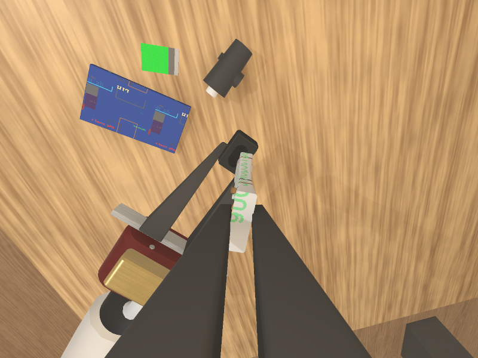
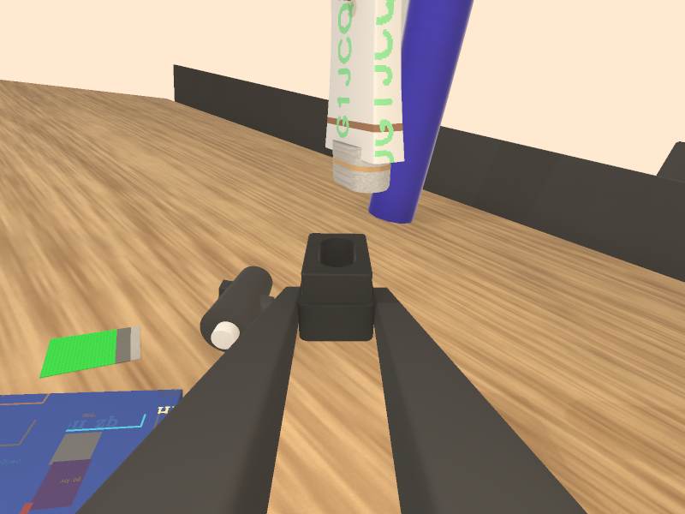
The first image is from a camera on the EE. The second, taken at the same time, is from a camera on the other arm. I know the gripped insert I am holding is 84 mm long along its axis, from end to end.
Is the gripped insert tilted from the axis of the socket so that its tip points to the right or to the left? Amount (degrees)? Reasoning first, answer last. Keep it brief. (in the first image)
Tip at (243, 169)
50 mm back along its center line: (242, 194)
If it were straight, that would be at (243, 195)
The difference has a component of 1.5 px to the left
At about 1.68 px/mm, that's 1.5 / 1.68 = 0.9 mm
Its rear end leans asin(0.9 / 50) = 1° that way, so its tip points to the right
Answer: 1 degree right
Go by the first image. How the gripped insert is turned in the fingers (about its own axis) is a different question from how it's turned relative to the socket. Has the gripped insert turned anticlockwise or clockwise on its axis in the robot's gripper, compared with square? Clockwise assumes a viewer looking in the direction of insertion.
Clockwise
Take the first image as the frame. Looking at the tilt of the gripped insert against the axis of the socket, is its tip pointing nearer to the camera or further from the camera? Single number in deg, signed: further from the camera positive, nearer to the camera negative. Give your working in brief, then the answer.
If it were straight, the gripped insert would be seen about 18° from end-on
It's seen about 17° from end-on
Its rear end leans 18 - 17 = 1° nearer to the camera, so its tip points further from the camera
Answer: 1
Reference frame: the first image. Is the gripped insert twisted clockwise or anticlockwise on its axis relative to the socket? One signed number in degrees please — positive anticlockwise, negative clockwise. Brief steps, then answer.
Across its tip, its midline runs from (236, 168) to (250, 170)
Matched to the socket, that would run from (237, 165) to (249, 173)
So it's rolled about 26° anticlockwise
Answer: 26
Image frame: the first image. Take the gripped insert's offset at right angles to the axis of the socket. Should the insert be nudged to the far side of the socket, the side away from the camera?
No
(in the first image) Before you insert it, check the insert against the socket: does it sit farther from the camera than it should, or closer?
Farther
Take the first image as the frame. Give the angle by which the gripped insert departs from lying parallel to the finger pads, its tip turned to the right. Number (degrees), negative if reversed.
1
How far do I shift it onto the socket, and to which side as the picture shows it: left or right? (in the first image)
5.1 mm to the left
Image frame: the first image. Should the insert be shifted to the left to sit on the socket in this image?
Yes
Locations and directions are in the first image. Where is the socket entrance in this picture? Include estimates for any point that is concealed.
(237, 156)
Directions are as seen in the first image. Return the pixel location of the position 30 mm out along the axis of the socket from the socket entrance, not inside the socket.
(236, 166)
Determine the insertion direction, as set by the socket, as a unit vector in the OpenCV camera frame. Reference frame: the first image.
[0.02, -0.35, 0.94]
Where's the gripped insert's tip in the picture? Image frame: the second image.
(360, 183)
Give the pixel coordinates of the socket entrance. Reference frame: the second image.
(337, 251)
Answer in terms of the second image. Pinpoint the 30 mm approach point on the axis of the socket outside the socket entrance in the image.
(338, 159)
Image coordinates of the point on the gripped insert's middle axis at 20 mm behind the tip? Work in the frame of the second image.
(361, 111)
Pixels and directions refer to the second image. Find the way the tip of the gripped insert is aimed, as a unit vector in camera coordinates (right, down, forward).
[0.01, 0.89, 0.45]
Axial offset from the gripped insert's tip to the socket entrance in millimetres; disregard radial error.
23.1 mm
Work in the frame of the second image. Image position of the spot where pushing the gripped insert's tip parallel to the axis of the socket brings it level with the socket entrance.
(357, 252)
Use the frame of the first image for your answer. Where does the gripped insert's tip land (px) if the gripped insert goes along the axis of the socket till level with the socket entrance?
(243, 161)
